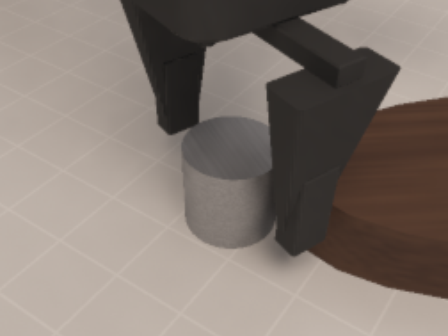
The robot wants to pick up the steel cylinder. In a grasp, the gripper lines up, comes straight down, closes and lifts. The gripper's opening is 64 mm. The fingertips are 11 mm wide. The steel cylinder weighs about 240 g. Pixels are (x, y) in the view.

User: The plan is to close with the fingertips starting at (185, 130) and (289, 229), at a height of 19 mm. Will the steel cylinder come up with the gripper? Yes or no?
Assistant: Yes
